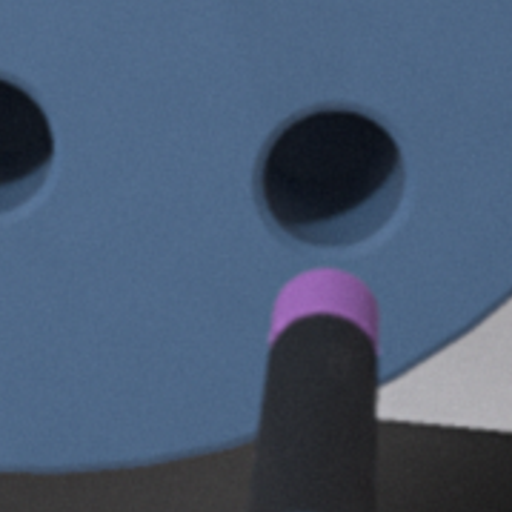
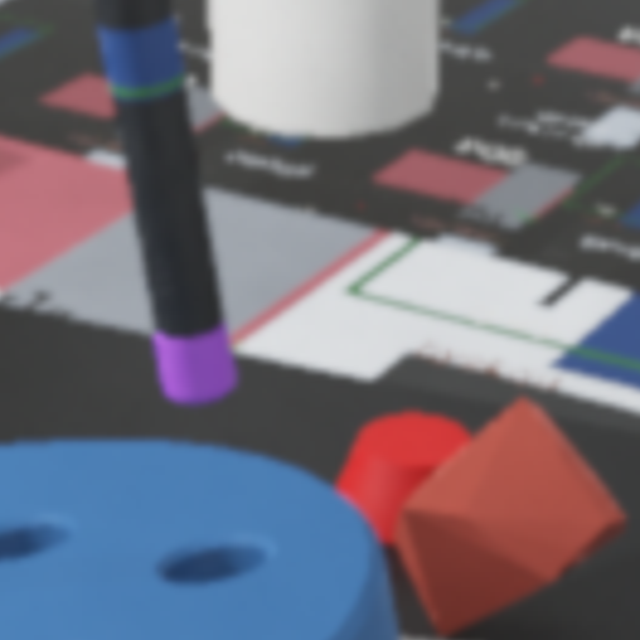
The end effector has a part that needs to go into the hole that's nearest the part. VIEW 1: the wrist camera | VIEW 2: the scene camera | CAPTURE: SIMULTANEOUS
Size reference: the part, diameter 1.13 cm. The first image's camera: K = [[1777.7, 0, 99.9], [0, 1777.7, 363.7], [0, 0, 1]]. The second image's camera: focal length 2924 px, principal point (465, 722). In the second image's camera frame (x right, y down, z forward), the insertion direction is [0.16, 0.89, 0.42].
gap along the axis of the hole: 31 mm
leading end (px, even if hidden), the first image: (326, 313)
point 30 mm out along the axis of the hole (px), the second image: (177, 385)
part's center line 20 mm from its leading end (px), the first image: (319, 400)
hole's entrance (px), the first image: (334, 182)
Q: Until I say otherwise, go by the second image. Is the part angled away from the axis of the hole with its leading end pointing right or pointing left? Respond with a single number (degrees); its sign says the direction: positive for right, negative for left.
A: -2
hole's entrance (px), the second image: (215, 558)
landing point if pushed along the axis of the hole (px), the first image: (309, 233)
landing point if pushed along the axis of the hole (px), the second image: (239, 567)
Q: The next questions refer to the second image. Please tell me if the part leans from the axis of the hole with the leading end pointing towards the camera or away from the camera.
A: away
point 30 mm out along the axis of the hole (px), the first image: (355, 253)
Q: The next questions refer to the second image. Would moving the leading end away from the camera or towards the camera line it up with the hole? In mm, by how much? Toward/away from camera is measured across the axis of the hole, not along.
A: away, 6 mm
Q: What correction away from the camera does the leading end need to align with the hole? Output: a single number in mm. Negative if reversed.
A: +6
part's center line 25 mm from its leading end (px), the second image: (175, 243)
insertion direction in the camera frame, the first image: [0.05, -0.35, 0.94]
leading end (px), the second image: (201, 389)
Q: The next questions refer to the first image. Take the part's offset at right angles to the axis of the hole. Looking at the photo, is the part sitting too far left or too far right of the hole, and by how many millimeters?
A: Too far left, 4 mm
